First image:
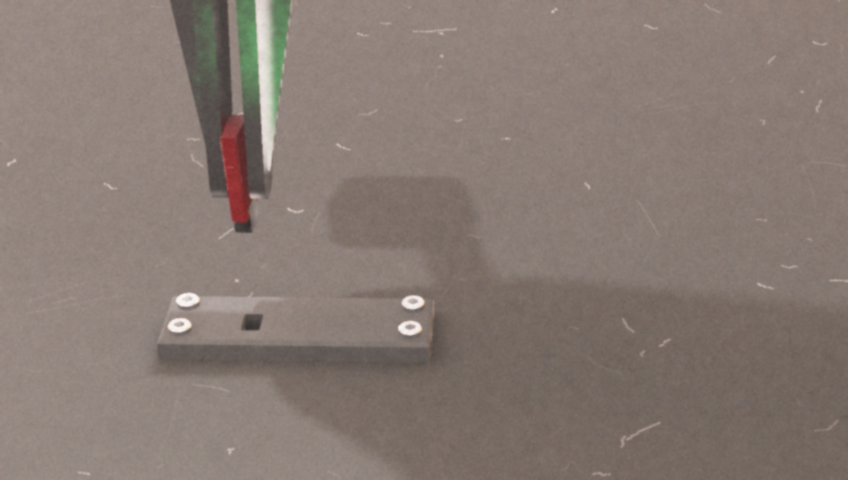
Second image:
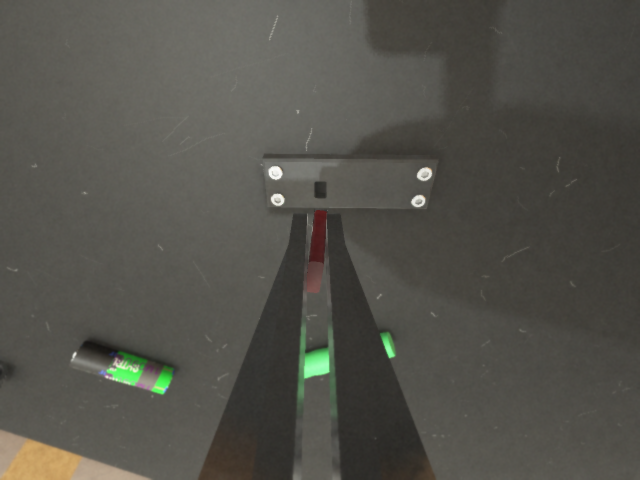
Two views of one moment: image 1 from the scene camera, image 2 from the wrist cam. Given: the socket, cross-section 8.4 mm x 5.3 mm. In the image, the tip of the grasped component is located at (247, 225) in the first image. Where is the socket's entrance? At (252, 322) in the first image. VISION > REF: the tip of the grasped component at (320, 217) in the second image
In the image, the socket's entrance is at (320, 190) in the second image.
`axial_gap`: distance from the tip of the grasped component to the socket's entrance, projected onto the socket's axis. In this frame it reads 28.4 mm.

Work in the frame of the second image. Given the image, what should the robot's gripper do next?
Tilt the grasped component's tail end 2.5° right, pivoting on its tip. Twist it 6.4° counterclockwise, as seen from its tail end. Move the grasped component 4 mm farther from the camera. Then push it straight in.
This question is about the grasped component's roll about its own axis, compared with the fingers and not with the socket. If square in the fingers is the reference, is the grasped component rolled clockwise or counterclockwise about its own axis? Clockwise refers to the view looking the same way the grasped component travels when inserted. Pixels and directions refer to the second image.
Clockwise
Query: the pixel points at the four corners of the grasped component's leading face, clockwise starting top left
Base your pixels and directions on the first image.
(242, 217), (259, 218), (252, 233), (234, 232)
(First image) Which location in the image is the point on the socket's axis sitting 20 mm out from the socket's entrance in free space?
(246, 260)
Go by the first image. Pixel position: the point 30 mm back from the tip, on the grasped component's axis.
(233, 127)
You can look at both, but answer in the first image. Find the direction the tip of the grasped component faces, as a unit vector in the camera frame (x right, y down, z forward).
[0.07, 0.85, 0.52]
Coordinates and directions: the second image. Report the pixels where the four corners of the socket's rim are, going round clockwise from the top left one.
(314, 181), (326, 181), (326, 198), (314, 198)
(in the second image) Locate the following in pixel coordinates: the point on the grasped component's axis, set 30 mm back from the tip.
(314, 276)
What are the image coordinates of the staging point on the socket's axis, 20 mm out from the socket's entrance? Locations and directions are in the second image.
(320, 214)
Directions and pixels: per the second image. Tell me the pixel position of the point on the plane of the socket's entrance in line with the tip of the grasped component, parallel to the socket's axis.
(320, 181)
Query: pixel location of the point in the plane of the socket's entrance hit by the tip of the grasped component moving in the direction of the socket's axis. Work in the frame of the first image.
(254, 314)
